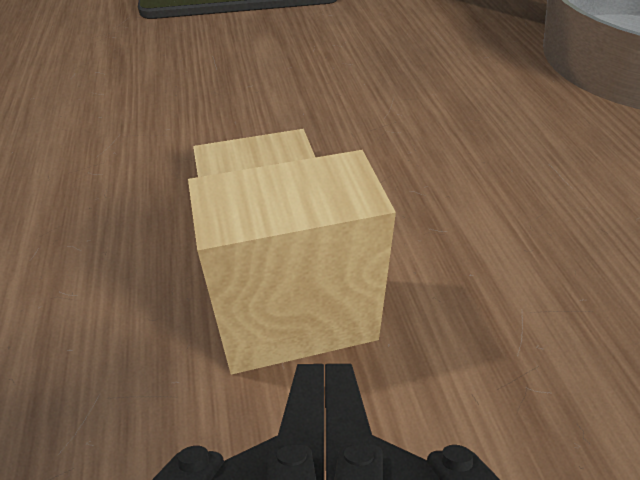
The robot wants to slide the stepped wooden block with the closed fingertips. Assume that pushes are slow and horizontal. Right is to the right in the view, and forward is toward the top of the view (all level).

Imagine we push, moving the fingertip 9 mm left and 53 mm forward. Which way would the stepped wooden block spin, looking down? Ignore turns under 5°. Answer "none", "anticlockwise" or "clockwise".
none

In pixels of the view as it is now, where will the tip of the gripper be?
[292, 226]
